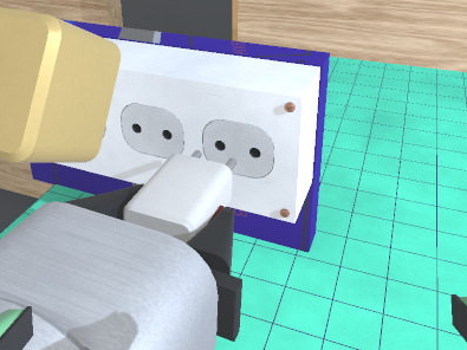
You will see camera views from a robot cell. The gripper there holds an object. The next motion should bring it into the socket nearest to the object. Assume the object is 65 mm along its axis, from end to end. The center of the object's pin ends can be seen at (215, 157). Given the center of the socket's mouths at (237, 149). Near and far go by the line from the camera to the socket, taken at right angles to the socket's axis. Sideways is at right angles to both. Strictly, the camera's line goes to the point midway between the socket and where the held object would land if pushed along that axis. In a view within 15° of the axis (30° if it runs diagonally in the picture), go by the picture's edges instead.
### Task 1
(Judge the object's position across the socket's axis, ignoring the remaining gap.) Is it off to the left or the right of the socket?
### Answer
left

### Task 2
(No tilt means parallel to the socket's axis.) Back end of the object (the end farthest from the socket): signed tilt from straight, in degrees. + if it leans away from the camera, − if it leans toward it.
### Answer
-2°

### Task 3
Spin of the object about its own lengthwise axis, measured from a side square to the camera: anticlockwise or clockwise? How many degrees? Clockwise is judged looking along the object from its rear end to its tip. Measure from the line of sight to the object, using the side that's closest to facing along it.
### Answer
Anticlockwise, 30 deg

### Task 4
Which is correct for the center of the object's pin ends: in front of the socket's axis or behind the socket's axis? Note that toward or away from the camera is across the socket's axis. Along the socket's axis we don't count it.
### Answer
Behind

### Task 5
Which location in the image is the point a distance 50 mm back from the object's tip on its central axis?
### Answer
(173, 214)

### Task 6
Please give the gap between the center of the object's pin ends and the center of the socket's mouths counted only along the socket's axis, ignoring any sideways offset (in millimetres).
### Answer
6.0 mm

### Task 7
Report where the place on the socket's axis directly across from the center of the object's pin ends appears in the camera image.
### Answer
(233, 155)

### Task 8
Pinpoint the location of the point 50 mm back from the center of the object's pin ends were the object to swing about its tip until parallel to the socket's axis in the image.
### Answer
(170, 216)

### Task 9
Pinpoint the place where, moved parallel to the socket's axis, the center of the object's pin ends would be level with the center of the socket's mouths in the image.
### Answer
(219, 151)
